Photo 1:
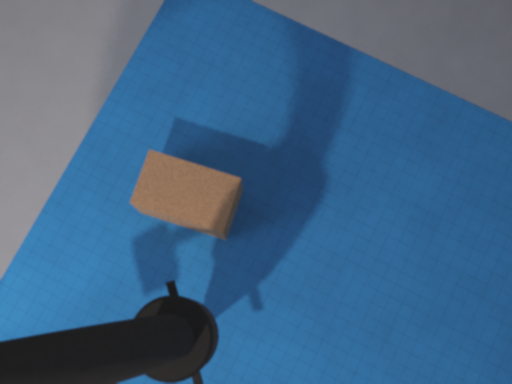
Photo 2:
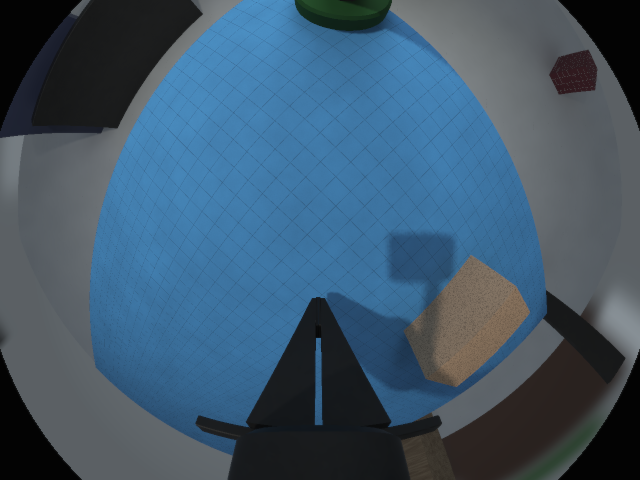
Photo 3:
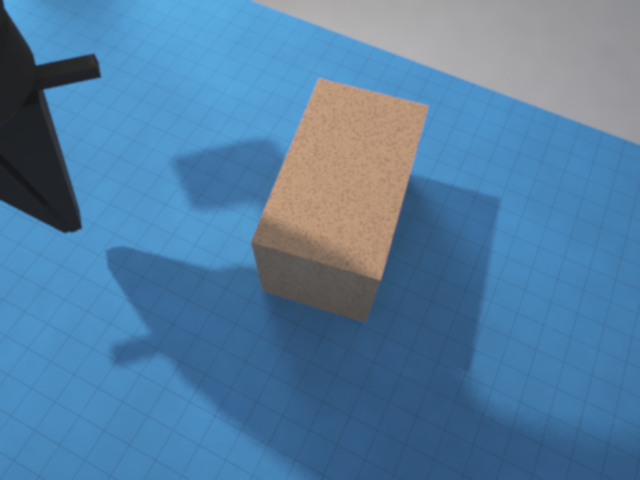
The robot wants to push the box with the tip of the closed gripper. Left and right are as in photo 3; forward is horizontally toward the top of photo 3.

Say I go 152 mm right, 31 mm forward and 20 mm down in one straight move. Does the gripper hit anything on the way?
Yes.
